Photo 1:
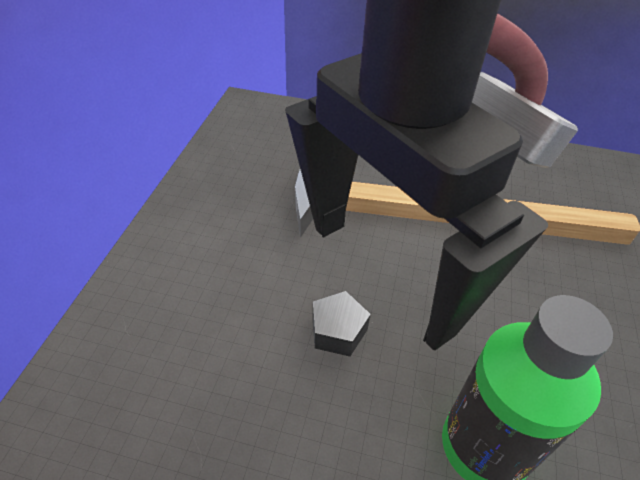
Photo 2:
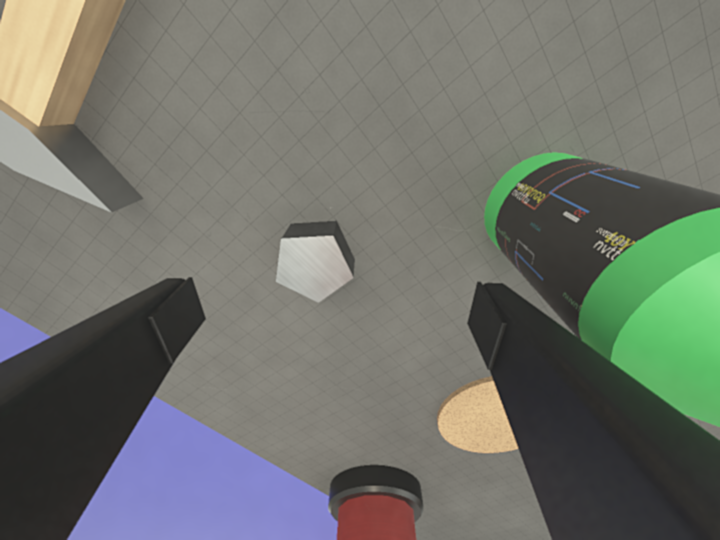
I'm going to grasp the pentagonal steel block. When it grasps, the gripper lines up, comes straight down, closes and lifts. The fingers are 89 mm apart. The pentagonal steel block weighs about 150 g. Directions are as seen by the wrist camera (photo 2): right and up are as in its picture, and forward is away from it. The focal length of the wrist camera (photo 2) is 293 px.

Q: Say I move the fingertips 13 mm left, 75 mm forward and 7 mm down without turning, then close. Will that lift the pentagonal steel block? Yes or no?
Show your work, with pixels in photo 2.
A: Open fingertips: (247, 297) and (399, 299)
Their height above the table: 4 mm
Way in: clear.
The fingers overlap it by 15 mm from their tips.
They only catch its edge, so the first finger pushes it aside.
Answer: No
